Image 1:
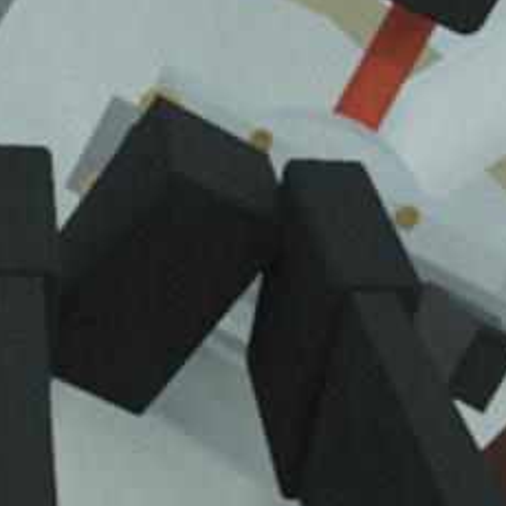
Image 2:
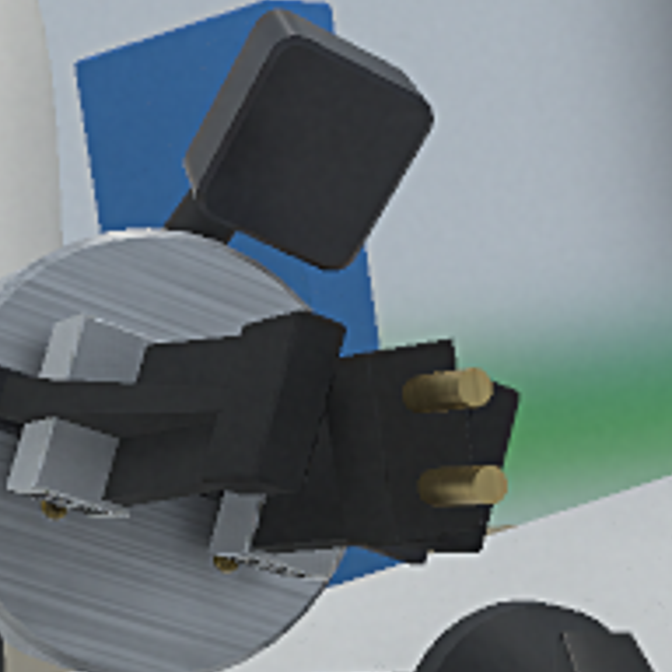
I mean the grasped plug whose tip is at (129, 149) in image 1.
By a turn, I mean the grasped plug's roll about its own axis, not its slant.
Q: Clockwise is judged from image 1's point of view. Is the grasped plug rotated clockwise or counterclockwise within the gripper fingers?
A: Clockwise
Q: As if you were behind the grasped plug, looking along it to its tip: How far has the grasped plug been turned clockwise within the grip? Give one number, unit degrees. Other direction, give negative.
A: 27
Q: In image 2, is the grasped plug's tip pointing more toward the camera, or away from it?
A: Toward
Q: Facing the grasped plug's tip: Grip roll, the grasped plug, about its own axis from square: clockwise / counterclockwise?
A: Counterclockwise
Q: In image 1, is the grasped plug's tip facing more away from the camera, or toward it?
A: Away
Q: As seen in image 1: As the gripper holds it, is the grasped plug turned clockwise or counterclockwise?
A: Clockwise
